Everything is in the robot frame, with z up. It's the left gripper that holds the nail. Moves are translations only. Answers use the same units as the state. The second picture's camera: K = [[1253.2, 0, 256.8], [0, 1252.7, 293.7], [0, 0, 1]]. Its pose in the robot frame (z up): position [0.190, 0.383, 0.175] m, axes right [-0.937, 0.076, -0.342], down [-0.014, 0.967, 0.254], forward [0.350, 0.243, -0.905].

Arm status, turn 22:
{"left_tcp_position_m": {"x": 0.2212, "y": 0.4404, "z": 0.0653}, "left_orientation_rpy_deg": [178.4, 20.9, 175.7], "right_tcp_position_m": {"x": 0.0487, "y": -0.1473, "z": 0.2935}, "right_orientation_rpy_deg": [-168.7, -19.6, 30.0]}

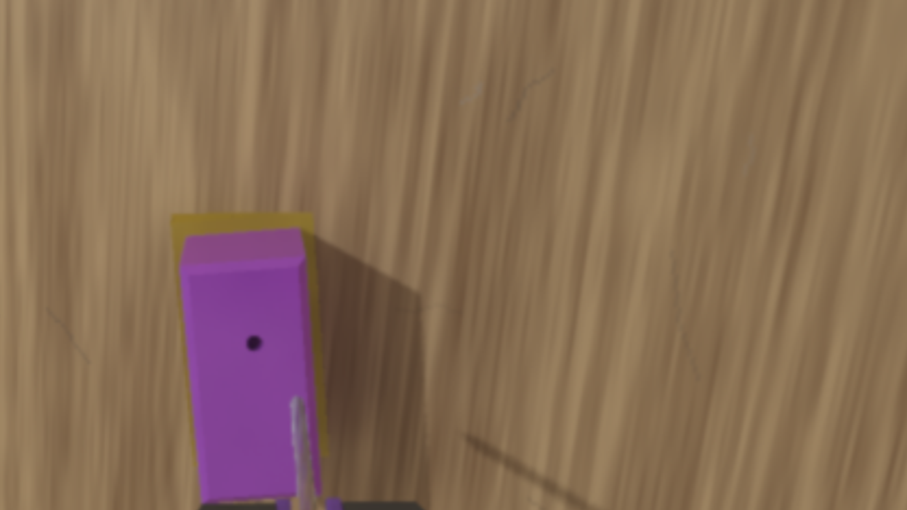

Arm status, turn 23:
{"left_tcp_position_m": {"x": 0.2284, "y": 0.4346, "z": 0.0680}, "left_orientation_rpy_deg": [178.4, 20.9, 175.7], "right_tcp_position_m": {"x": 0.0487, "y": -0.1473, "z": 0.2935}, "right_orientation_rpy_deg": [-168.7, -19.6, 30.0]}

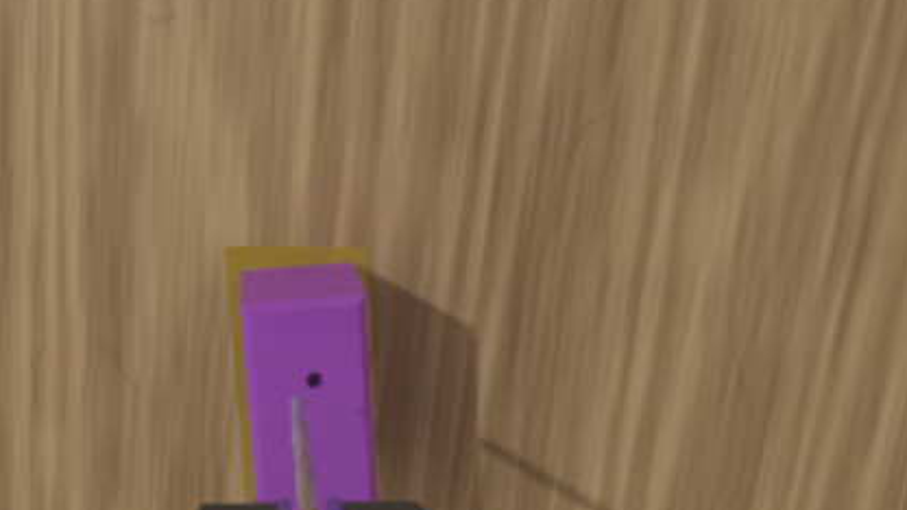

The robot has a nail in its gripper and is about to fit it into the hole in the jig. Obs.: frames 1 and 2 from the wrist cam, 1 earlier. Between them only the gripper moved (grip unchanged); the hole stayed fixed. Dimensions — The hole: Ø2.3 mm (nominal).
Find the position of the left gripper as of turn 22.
{"x": 0.2212, "y": 0.4404, "z": 0.0653}

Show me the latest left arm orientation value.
[178.4, 20.9, 175.7]

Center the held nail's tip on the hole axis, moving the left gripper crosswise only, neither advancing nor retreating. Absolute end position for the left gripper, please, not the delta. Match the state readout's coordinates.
{"x": 0.2259, "y": 0.4349, "z": 0.0671}

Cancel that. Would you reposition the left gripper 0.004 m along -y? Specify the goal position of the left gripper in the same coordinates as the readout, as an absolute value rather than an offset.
{"x": 0.2284, "y": 0.4306, "z": 0.0680}
